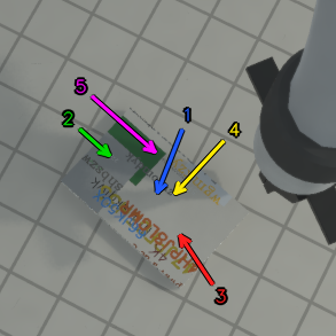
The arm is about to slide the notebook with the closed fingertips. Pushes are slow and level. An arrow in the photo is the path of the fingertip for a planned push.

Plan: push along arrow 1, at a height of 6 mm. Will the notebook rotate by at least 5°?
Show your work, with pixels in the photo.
The push goes from [182, 130] to [157, 191].
In the photo, it goes mostly down.
The center of mass is at [154, 197].
The push's line passes through the center of mass.
Pushing down, through the center of mass, slides it with almost no turn.
Answer: No
